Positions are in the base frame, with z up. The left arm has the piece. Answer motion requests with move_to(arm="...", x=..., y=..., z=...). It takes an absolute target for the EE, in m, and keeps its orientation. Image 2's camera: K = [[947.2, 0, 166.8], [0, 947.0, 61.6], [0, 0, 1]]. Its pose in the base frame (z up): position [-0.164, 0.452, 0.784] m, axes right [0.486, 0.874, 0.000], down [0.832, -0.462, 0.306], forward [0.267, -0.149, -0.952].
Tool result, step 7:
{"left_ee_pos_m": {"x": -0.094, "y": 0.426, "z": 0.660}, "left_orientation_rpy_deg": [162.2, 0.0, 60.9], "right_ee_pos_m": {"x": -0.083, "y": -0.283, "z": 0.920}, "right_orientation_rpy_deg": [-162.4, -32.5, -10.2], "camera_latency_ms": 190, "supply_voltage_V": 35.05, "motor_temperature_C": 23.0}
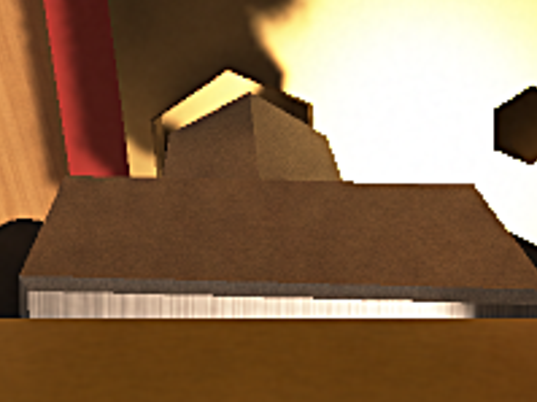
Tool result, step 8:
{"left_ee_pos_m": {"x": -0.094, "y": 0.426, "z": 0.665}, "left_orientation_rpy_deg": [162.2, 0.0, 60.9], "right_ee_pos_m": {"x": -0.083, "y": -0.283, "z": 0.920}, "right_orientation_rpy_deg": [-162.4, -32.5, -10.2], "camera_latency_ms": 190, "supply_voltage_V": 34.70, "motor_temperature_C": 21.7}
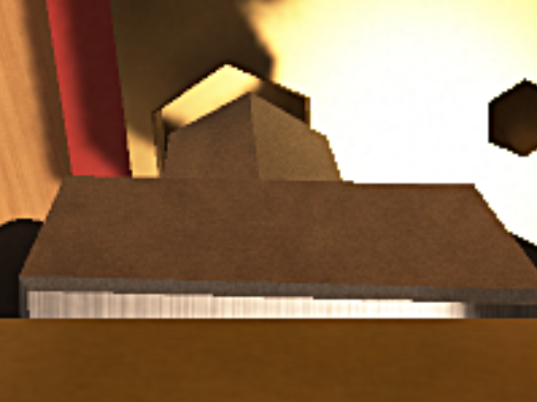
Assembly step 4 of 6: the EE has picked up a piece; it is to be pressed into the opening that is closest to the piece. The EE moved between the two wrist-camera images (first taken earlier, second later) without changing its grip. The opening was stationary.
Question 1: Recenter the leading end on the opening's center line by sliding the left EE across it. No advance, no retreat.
move_to(arm="left", x=-0.093, y=0.424, z=0.665)
